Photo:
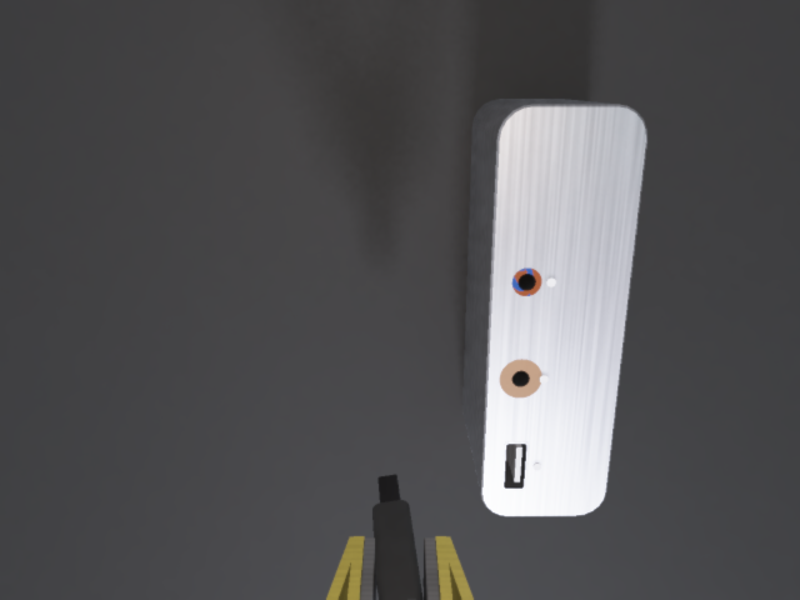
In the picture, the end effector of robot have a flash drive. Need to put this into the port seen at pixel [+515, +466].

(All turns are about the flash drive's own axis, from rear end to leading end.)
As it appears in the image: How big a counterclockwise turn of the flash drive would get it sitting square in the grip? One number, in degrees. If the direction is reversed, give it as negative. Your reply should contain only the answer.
-7
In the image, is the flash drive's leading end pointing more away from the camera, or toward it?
Away
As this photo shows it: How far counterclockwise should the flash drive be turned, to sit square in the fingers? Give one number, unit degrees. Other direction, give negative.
-7
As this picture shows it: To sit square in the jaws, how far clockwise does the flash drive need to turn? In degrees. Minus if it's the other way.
7
